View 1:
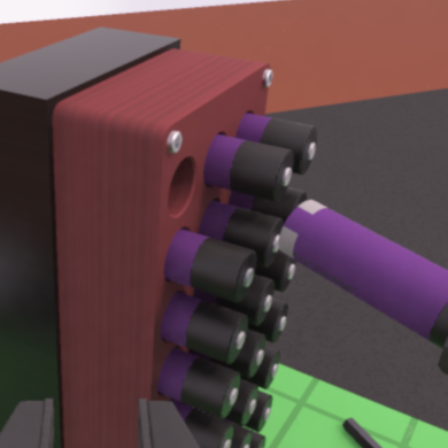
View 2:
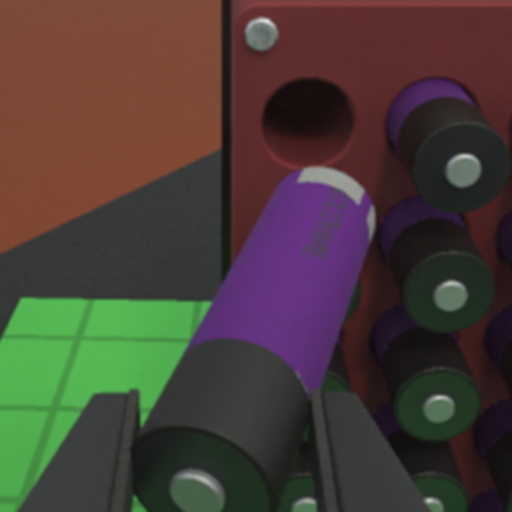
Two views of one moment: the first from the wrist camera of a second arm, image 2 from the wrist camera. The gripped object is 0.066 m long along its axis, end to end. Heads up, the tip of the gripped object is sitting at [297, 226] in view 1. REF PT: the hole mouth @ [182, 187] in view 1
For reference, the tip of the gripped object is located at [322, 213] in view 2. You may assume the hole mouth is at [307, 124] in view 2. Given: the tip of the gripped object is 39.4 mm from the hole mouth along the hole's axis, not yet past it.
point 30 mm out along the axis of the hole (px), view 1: [269, 210]
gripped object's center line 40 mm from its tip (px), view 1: [419, 294]
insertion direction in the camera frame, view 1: [-0.84, -0.27, 0.48]
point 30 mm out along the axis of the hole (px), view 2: [322, 179]
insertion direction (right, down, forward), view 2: [0.00, -0.37, 0.93]
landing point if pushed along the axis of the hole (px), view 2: [303, 136]
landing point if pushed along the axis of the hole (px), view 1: [181, 195]
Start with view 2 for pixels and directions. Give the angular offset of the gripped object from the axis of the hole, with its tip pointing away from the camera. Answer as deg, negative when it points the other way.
-0.4
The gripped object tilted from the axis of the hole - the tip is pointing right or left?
right
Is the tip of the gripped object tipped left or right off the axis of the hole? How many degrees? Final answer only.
right, 18.7°
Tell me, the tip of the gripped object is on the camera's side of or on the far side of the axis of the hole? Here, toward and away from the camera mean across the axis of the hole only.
far side
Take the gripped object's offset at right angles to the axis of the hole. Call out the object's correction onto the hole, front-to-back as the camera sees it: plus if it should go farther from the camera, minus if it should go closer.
-2.3 mm
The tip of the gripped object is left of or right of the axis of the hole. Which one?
left
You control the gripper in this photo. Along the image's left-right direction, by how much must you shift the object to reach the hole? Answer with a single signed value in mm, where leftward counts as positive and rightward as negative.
-1.5 mm
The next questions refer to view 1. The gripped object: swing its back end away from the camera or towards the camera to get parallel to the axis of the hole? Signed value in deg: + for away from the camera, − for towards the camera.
13.6
